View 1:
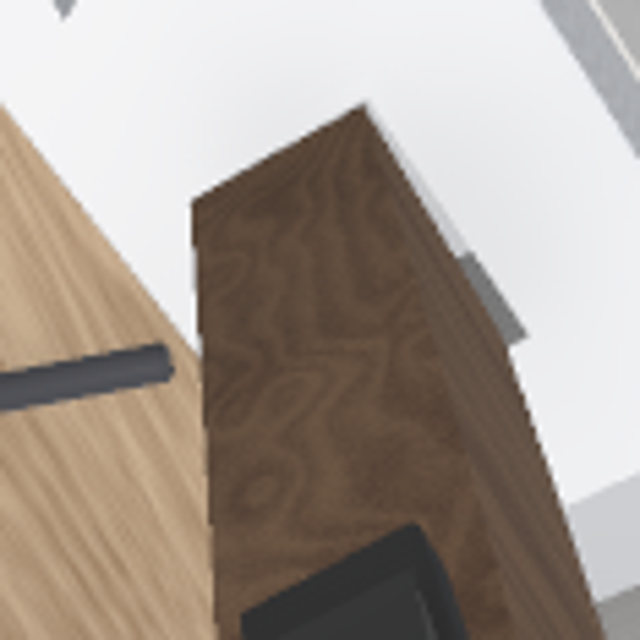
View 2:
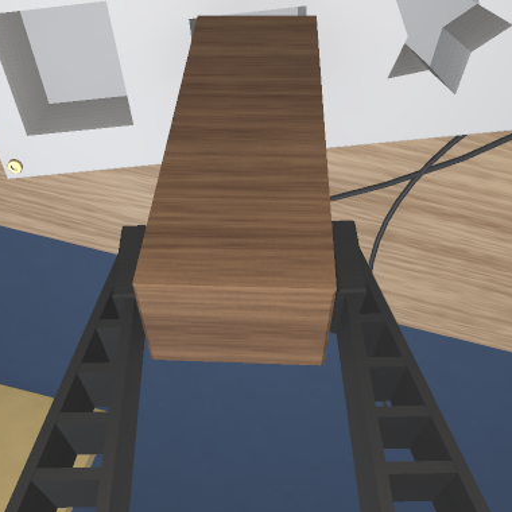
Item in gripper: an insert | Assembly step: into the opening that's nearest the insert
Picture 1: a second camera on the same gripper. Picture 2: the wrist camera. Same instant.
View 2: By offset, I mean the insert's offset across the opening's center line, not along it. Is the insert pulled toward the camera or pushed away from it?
pulled
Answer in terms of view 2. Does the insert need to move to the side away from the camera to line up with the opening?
Yes
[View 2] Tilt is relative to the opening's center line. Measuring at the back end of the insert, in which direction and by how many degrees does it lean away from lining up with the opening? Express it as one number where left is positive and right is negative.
+5°
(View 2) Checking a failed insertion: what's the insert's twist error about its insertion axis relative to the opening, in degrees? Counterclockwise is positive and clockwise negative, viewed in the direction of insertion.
-4°
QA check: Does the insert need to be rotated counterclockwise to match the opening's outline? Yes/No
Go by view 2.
Yes
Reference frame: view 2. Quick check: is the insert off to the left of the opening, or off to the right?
It's off to the right.
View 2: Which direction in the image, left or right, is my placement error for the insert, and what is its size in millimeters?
Right, 2.1 mm
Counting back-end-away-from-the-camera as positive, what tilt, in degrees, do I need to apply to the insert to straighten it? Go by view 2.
-9 degrees
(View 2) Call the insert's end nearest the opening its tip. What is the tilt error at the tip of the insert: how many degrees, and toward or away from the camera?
9° toward the camera
